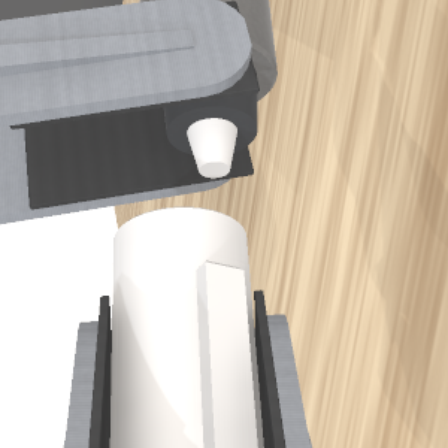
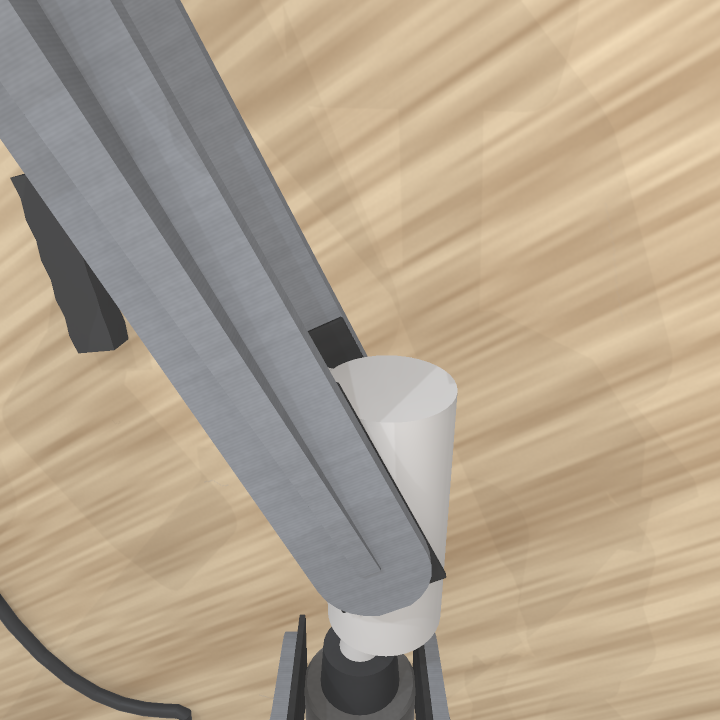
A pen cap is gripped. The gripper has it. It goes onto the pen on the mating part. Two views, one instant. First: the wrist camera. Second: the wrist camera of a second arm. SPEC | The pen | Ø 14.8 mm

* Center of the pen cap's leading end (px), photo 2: (384, 609)
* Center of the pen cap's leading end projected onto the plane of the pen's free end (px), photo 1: (178, 185)
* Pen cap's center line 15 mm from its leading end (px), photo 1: (183, 348)
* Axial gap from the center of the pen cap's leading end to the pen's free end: 8.2 mm
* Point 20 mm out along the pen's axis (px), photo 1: (223, 309)
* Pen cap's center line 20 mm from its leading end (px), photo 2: (386, 514)
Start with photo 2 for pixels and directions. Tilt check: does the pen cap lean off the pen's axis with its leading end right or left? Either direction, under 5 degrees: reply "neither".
neither
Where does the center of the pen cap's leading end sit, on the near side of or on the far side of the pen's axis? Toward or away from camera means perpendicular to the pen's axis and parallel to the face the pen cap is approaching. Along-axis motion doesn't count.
Near side
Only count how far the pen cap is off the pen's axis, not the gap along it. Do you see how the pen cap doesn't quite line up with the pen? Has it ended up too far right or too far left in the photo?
It's ended up too far right.
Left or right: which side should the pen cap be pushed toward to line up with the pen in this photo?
left
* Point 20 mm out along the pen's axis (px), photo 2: (360, 532)
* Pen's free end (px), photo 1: (214, 170)
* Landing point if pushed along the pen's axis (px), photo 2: (383, 644)
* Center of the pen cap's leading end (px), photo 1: (180, 238)
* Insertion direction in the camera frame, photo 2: [0.00, 0.89, 0.46]
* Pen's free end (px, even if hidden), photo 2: (360, 620)
